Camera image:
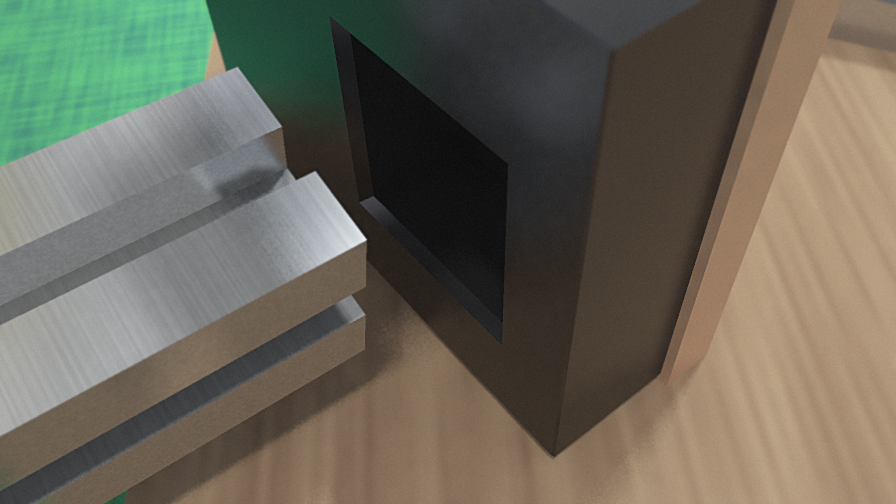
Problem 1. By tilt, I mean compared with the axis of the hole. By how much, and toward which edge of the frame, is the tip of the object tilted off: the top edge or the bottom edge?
2° toward the bottom edge
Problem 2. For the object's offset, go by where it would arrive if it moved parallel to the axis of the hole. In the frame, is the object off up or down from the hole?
up
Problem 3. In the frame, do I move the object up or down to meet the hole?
down
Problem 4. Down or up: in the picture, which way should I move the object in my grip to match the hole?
down
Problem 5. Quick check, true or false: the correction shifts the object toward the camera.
True
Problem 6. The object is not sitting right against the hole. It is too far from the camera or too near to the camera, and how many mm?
Too far from the camera, by 7 mm.
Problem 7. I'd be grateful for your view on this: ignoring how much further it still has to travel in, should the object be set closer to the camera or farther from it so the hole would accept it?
closer
